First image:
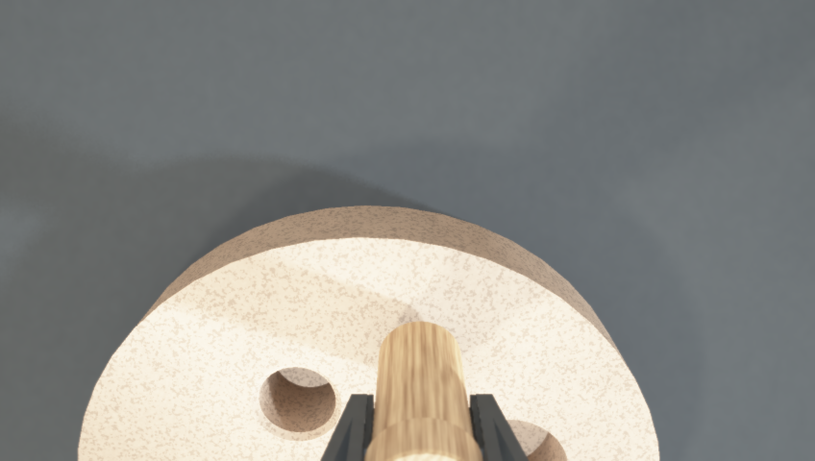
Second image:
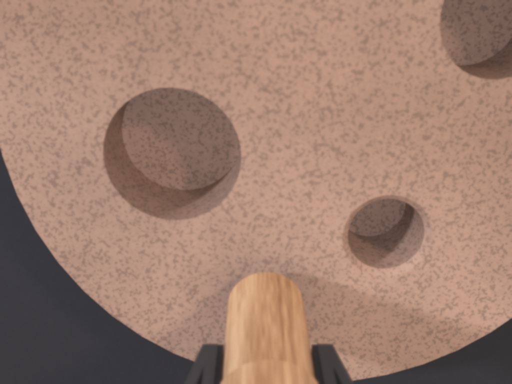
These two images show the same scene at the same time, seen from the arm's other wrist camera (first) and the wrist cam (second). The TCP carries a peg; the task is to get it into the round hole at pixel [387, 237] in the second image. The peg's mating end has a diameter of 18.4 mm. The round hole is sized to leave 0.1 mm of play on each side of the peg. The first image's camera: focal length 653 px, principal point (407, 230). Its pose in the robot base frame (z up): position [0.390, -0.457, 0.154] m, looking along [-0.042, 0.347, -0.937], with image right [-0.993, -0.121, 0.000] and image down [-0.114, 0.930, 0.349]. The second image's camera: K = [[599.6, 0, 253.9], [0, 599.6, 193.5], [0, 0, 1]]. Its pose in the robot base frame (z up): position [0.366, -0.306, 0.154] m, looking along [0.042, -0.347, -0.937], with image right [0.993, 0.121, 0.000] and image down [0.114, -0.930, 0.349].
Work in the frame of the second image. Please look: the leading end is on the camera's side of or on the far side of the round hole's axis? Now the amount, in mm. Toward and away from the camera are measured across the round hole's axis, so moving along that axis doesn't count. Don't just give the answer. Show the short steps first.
The second image: leading end at (265, 305), round hole at (387, 237)
The first image: leading end at (419, 357), round hole at (296, 404)
Let g be the gap along the axis, d the offset away from the second image's camera, and s the offset to the right in the second image
s ≈ -32.3 mm
In the second image it looks 2.7 mm out along the axis: 0.46 g + 0.86 d + 0.21 s = 2.7
In the first image it looks -15.7 mm out along the axis: 0.59 g - 0.7 d + 0.4 s = -15.7
Solving: g = 5.1 mm, d = 8.3 mm
So: far side, 8.3 mm
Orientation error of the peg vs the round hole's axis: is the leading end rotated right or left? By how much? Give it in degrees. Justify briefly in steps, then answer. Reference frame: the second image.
Leading end at (265, 305)
20 mm back along its center line: (267, 355)
If it were straight, that would be at (267, 355)
The difference has a component of 0.0 px left
At about 4.71 px/mm, that's 0.0 / 4.71 = 0.0 mm
Its rear end leans asin(0.0 / 20) = 0° that way
So: 0°
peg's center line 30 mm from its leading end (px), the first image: (422, 446)
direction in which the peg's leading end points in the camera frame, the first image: [0.00, -0.35, 0.94]
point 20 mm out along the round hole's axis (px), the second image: (407, 276)
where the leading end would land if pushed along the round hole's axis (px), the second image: (265, 295)
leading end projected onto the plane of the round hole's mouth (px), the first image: (419, 345)
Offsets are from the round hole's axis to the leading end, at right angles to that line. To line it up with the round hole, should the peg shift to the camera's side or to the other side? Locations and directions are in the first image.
the other side
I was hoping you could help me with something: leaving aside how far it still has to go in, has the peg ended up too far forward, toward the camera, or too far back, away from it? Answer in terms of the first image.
forward
